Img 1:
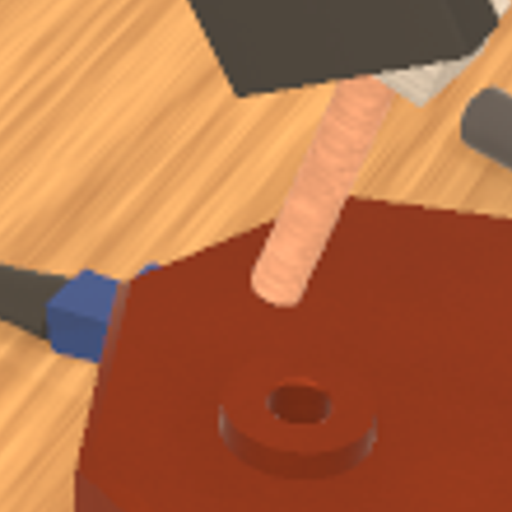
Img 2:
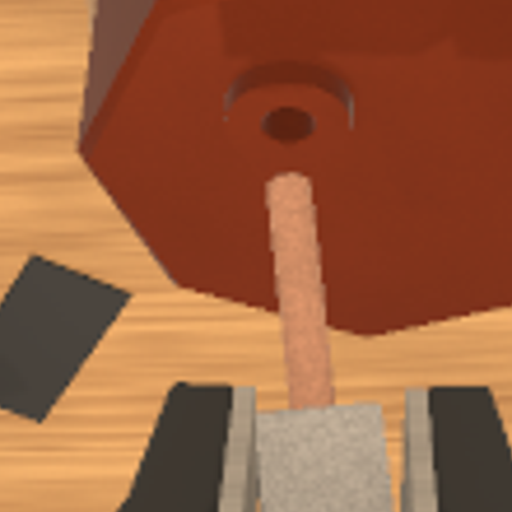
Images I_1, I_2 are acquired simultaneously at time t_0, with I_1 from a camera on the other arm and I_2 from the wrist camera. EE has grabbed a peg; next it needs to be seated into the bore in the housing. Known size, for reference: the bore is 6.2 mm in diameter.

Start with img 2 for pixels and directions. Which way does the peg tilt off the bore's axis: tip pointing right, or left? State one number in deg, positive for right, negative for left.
-7
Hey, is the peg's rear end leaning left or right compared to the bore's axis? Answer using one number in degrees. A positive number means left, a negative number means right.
-7
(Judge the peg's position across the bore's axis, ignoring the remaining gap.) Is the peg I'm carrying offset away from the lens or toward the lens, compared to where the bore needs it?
It's offset toward the lens.
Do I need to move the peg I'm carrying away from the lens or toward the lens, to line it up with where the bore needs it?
I need to move it away from the lens.
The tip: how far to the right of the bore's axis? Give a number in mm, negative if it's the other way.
0.2
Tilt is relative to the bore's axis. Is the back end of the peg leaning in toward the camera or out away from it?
away
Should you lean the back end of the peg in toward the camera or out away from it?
toward
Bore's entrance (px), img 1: (299, 401)
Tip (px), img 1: (273, 291)
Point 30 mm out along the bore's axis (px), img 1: (324, 144)
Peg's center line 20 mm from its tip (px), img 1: (349, 125)
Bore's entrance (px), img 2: (288, 126)
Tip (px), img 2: (288, 181)
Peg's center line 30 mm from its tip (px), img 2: (315, 432)
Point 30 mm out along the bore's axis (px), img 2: (281, 332)
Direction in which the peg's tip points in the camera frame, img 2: [-0.06, -0.85, 0.53]
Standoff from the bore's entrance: 11.7 mm
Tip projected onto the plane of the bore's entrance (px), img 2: (290, 104)
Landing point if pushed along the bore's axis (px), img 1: (265, 386)
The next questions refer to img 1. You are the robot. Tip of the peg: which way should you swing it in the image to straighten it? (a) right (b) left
a
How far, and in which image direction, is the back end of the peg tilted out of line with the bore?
16° to the right
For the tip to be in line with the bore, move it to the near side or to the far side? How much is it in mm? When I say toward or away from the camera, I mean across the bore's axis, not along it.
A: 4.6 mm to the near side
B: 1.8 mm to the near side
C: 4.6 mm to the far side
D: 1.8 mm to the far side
B
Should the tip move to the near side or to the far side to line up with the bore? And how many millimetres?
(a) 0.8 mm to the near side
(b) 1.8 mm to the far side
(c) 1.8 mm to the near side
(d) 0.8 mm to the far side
c
